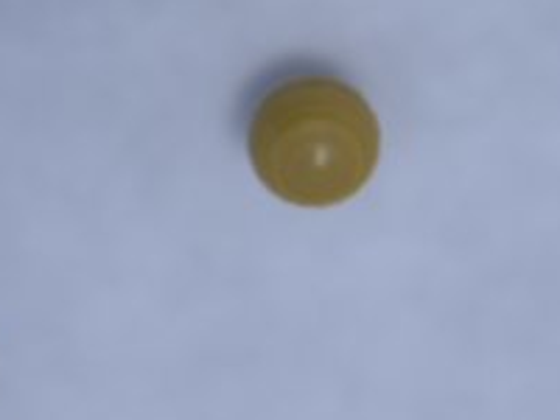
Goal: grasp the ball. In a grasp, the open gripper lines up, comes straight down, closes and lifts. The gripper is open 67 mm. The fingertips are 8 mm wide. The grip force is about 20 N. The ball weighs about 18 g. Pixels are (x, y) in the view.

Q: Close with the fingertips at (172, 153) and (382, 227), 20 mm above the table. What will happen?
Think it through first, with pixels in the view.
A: Way in: clear.
The fingers overlap it by 12 mm from their tips.
They meet a corner or a slope.
That's too steep for friction to hold.
Answer: It slips out as the fingers close.
